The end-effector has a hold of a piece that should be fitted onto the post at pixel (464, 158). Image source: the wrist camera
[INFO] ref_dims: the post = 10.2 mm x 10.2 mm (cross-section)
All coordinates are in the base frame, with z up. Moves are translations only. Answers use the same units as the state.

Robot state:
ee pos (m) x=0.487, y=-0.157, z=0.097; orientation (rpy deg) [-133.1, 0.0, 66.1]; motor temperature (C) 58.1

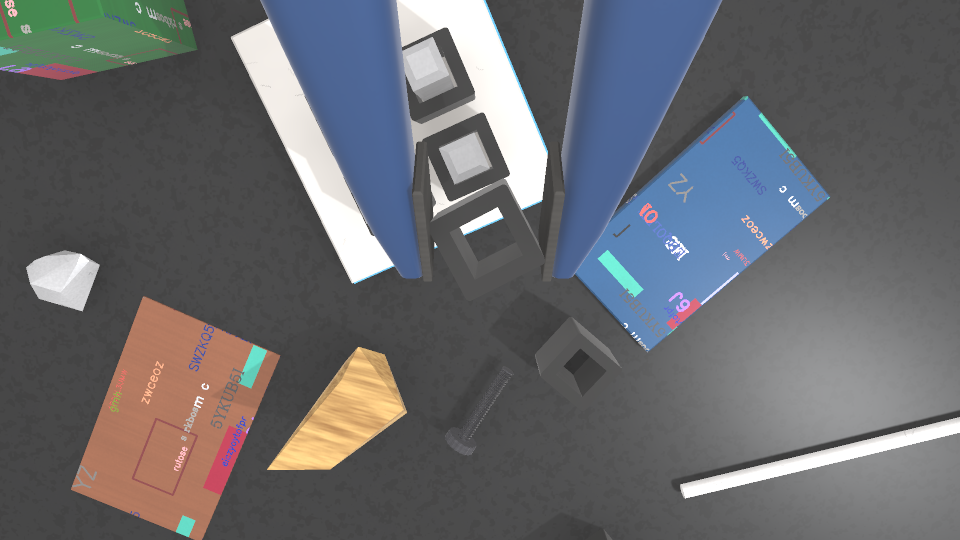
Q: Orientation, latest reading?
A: [-133.1, 0.0, 66.1]
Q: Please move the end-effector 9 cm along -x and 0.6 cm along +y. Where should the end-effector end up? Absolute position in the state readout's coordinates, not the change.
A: x=0.397, y=-0.151, z=0.097
